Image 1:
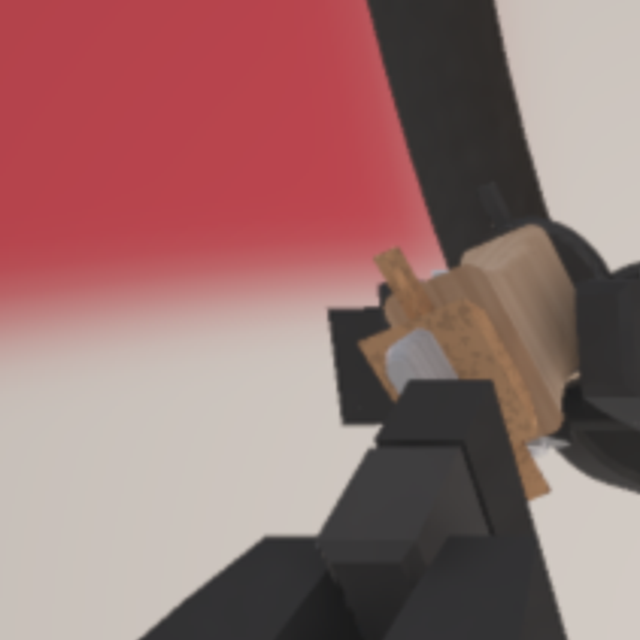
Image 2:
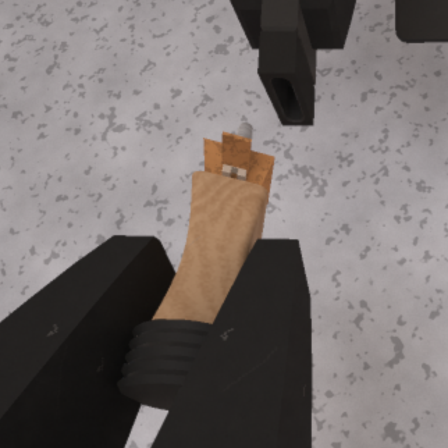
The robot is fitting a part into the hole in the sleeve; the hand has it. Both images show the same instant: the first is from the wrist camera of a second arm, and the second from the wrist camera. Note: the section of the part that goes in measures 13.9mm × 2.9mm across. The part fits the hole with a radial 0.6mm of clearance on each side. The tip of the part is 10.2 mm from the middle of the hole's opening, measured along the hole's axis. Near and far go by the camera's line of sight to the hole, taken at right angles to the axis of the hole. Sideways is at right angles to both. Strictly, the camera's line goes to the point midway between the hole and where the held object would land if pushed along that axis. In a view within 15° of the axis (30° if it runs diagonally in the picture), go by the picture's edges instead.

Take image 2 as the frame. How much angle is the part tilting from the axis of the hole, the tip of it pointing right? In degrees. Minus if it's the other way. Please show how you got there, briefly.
Tip at [245, 142]
30 mm back along its center line: [218, 262]
If it were straight, that would be at [236, 277]
The difference has a component of 16.7 px left
At about 5.47 px/mm, that's 16.7 / 5.47 = 3.1 mm
Its back end leans asin(3.1 / 30) = 6° that way, so its tip points right
Answer: 6
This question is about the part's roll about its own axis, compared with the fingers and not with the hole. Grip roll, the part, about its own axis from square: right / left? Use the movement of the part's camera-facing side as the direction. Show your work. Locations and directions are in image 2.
Across its tip, its midline runs from [239, 140] to [251, 144]
Square in the fingers, that would run from [240, 142] to [251, 142]
So it's rolled about 20° right
Answer: right
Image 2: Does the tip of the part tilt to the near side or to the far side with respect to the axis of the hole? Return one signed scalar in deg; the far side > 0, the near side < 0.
13
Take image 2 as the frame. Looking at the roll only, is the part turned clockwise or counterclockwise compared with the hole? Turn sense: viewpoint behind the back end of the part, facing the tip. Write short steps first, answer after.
Across its tip, its midline runs from [239, 140] to [251, 144]
Matched to the hole, that would run from [240, 142] to [251, 142]
So it's rolled about 20° clockwise
Answer: clockwise
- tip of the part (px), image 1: [424, 413]
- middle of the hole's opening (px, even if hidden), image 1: [478, 465]
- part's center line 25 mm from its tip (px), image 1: [492, 350]
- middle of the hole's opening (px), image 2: [288, 101]
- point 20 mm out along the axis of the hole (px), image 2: [283, 186]
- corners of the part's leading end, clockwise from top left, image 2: [240, 121], [253, 124], [250, 161], [238, 158]
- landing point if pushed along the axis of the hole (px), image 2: [248, 99]
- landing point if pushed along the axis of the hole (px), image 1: [393, 471]
